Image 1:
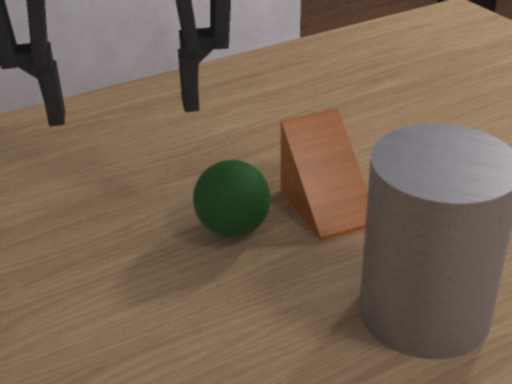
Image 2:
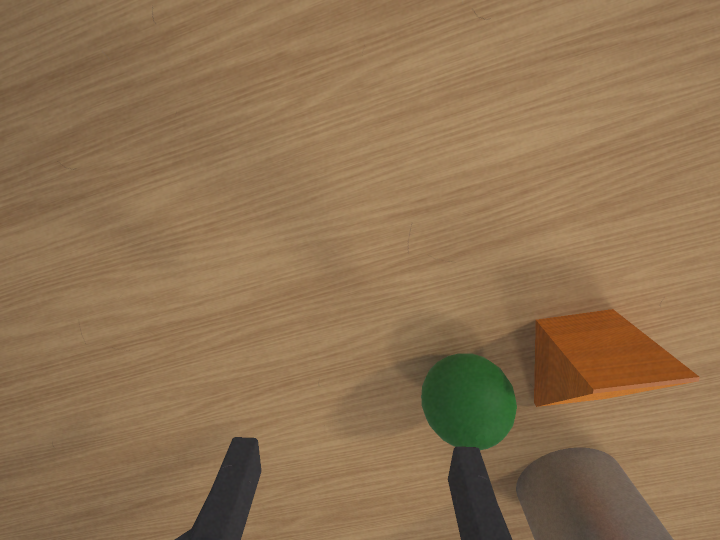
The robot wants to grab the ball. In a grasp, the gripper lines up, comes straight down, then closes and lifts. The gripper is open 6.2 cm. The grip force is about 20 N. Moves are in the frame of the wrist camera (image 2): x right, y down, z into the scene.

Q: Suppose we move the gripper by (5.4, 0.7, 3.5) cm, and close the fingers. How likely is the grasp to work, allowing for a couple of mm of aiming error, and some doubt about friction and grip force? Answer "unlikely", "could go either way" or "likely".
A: unlikely

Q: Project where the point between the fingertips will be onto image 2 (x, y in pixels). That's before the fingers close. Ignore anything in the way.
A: (483, 432)

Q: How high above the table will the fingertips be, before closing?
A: 4.1 cm

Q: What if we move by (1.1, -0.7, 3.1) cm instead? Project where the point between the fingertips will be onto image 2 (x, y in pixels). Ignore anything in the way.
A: (382, 401)

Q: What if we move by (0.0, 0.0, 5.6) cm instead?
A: (356, 397)

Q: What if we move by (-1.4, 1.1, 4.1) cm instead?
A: (326, 434)

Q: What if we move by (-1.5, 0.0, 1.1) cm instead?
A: (312, 441)

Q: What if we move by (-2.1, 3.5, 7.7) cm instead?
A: (318, 446)

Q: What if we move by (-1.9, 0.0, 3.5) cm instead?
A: (311, 414)

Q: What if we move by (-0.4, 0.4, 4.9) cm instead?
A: (348, 410)
